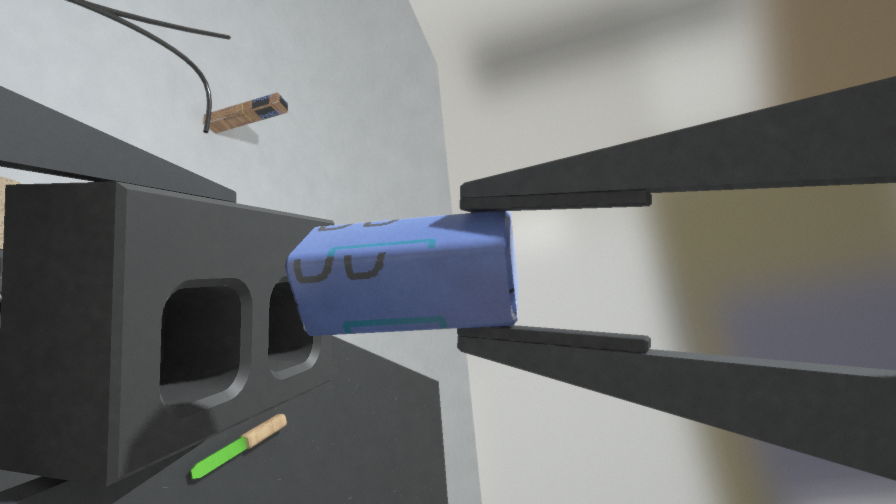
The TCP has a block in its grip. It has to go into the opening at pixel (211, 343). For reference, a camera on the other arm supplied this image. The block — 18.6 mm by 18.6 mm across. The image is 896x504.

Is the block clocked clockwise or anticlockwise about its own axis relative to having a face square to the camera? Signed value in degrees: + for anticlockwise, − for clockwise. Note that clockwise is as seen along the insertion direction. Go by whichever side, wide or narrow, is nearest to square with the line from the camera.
27
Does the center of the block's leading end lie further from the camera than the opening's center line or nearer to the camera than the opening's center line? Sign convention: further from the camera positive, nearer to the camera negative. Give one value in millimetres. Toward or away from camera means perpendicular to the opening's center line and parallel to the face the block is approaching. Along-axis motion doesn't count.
-3.1
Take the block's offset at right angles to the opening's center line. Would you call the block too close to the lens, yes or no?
Yes
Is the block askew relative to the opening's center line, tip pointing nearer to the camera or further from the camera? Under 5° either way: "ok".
ok
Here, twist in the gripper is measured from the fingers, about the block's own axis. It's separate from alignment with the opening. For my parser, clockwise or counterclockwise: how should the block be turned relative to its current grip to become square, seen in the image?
clockwise
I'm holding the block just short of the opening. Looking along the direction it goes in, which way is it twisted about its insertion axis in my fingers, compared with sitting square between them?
Counterclockwise
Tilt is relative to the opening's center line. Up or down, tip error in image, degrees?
Down 6°
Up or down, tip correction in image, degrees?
Up 6°
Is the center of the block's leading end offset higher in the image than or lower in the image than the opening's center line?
higher
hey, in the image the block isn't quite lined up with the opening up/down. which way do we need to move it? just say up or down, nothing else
down
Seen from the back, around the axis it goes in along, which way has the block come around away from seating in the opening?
Counterclockwise
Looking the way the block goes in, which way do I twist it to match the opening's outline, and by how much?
Clockwise, 27°
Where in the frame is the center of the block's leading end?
(310, 280)
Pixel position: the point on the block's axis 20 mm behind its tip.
(401, 273)
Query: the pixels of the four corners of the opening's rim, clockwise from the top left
(169, 289), (248, 284), (245, 386), (166, 415)
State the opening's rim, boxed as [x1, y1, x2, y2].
[166, 284, 248, 415]
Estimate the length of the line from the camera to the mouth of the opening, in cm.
12.8 cm
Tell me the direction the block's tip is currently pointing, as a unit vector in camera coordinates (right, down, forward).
[-0.98, 0.08, 0.17]
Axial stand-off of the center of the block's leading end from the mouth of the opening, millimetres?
25.2 mm
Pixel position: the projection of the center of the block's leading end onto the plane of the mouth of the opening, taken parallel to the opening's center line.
(209, 277)
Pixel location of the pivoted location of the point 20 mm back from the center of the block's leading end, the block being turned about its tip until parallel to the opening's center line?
(399, 282)
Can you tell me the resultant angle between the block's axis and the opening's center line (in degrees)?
7°
